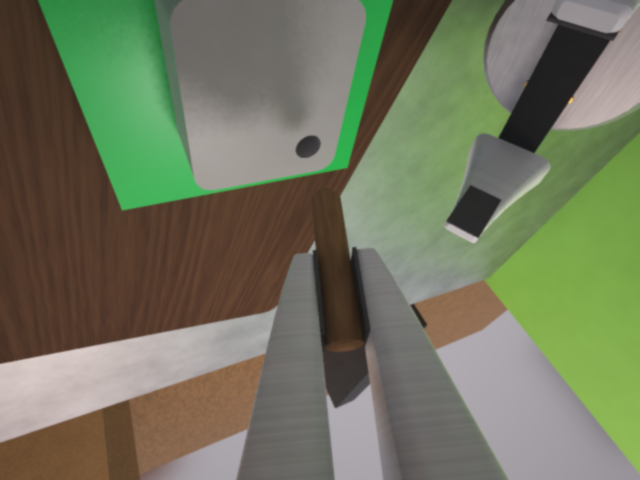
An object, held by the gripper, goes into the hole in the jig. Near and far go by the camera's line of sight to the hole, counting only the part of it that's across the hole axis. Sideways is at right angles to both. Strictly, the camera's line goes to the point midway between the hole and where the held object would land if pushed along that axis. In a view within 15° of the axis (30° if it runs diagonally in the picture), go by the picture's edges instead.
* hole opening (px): (308, 147)
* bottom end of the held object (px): (324, 187)
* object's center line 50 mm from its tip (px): (339, 303)
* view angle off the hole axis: 45.4°
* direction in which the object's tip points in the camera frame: [-0.09, -0.84, 0.54]
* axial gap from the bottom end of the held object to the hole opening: 24.0 mm
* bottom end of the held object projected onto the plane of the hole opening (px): (300, 149)
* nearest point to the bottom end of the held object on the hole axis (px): (332, 184)
